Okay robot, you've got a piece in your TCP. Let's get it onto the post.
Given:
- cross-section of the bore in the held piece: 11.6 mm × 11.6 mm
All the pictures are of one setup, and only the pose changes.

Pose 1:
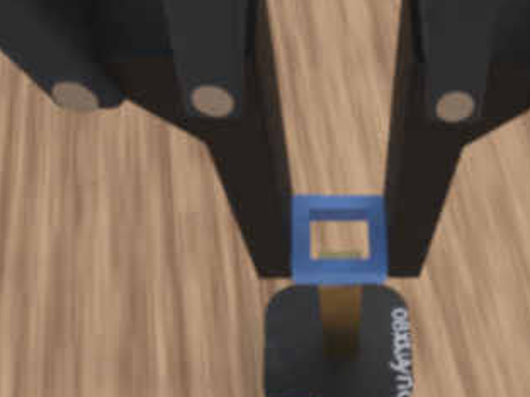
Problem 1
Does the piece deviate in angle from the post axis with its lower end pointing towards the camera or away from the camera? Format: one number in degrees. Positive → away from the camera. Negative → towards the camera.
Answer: 0

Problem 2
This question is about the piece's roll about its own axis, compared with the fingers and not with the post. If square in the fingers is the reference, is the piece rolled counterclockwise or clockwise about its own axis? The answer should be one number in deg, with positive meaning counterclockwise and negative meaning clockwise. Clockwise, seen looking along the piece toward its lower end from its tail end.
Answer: 0

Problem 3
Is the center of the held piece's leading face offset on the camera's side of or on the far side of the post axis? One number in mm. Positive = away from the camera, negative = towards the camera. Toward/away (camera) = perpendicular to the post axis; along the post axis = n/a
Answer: 0.0
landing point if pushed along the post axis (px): (340, 269)

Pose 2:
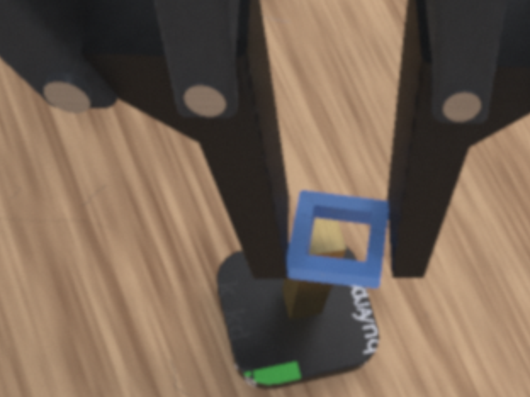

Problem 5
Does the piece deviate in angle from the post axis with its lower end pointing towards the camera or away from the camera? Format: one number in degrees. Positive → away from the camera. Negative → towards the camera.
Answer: -2

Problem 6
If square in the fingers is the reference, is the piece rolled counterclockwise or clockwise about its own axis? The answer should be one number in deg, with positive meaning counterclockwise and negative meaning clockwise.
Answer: -8

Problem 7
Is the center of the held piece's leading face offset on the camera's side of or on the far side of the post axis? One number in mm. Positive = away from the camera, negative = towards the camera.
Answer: -6.4
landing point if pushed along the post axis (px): (332, 264)

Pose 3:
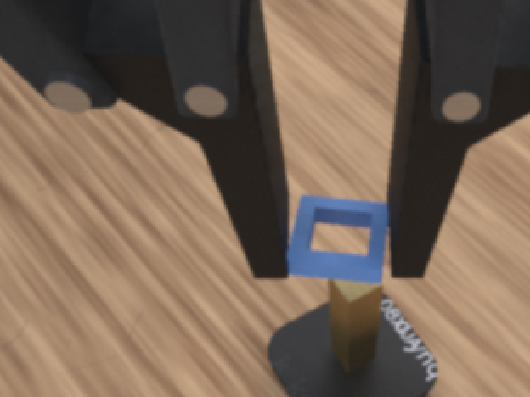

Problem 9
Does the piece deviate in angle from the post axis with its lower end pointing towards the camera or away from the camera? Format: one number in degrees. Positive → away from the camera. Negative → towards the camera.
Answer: -8

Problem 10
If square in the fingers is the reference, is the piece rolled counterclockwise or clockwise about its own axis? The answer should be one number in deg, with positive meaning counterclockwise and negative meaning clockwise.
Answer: -8

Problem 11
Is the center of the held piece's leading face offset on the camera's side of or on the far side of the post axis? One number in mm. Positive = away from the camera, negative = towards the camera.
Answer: -2.2
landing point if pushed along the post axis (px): (341, 286)

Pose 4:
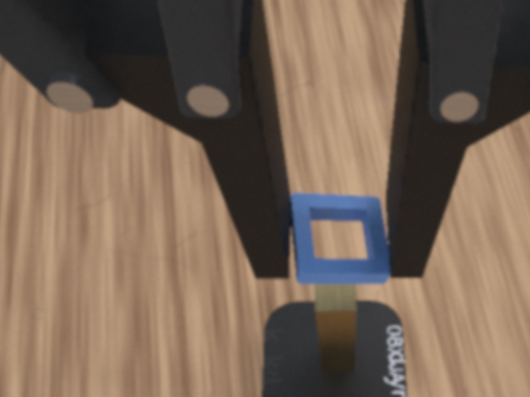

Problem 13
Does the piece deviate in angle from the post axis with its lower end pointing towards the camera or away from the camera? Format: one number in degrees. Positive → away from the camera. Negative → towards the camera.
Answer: 0

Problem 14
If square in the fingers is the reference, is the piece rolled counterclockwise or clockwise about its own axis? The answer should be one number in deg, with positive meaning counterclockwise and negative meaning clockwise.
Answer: 6

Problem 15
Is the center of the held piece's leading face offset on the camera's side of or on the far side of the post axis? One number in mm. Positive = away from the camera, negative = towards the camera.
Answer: 1.7
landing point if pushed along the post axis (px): (338, 286)

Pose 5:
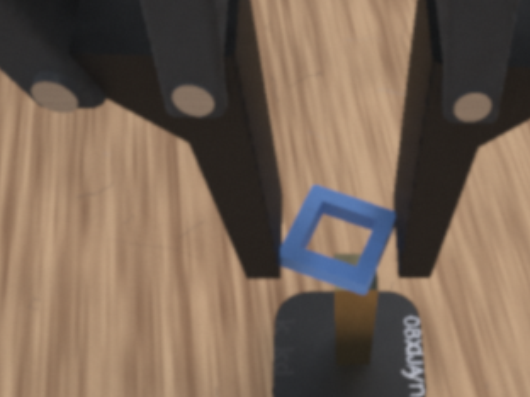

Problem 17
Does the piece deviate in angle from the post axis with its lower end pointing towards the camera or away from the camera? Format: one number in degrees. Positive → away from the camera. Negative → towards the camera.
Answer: 2

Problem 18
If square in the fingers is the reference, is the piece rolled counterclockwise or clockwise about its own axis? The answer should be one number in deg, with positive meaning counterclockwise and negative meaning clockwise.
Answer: -22

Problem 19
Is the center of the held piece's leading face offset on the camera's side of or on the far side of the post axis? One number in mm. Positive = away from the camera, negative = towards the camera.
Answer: 1.7
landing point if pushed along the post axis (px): (339, 264)

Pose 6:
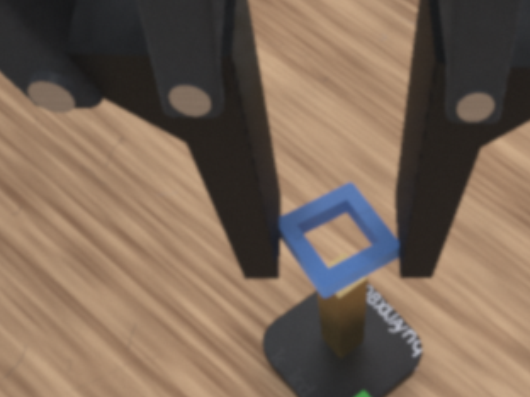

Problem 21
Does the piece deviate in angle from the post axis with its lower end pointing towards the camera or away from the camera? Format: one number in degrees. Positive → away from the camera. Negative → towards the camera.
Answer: 0

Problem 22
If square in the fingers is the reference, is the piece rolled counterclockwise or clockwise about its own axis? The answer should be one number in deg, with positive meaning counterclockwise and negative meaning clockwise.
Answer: 32

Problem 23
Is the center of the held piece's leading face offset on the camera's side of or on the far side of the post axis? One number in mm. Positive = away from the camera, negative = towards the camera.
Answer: -7.8
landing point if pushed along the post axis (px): (339, 303)

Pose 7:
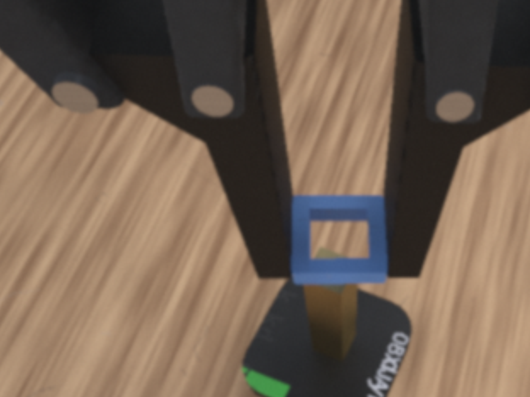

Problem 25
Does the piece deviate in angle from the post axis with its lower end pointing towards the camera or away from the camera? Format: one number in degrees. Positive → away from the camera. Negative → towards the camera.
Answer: 0

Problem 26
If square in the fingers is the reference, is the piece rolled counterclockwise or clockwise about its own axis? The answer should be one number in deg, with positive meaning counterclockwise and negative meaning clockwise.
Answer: 0

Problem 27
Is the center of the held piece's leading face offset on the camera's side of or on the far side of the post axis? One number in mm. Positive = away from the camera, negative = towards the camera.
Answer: -0.8
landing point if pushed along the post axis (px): (340, 272)
